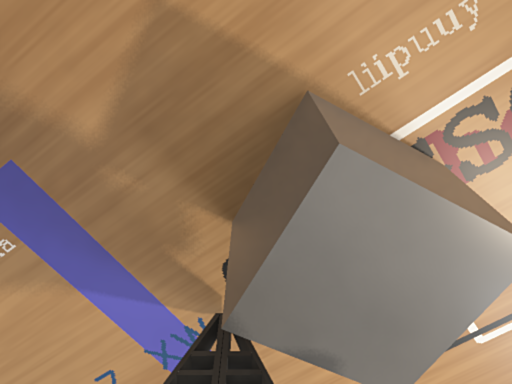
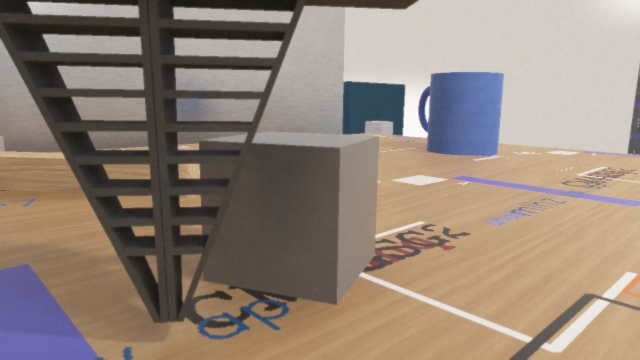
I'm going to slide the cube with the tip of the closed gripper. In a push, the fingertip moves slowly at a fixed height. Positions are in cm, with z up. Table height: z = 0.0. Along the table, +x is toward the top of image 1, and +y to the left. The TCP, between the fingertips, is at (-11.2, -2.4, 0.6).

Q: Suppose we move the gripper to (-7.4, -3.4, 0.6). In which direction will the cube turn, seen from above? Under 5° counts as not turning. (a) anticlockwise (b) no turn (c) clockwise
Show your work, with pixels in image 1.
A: The push goes from (226, 322) to (254, 220).
In image 1, it goes mostly up.
The center of mass is at (349, 232). Projected to the push's height, it's at (337, 202).
The push's line passes left of the center of mass.
Pushing up, left of the center of mass, turns it clockwise.
Answer: c
